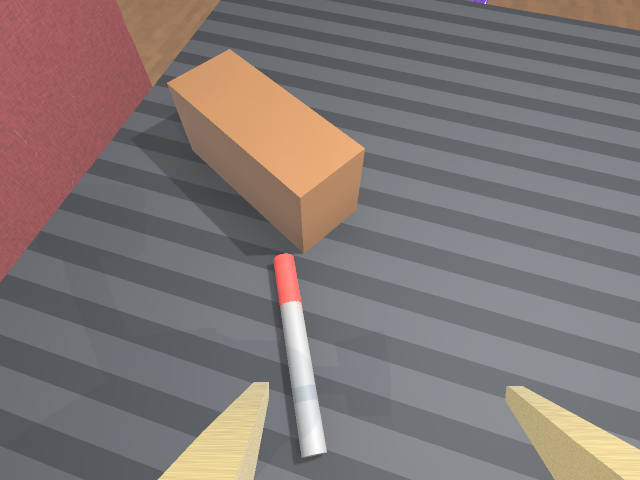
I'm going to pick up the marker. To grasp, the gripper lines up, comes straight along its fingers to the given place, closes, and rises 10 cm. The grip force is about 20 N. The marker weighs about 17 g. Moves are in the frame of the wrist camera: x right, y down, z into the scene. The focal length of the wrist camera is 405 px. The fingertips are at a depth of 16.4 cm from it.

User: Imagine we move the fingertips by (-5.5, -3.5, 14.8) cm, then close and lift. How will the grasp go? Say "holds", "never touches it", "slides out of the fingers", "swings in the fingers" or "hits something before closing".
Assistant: holds

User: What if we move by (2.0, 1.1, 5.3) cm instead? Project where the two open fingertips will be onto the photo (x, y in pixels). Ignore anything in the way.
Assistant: (319, 373) and (498, 376)

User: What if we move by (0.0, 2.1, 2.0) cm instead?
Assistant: (274, 418) and (485, 421)

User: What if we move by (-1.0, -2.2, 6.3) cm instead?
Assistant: (265, 307) and (436, 310)

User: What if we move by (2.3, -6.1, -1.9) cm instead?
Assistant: (325, 239) and (593, 243)
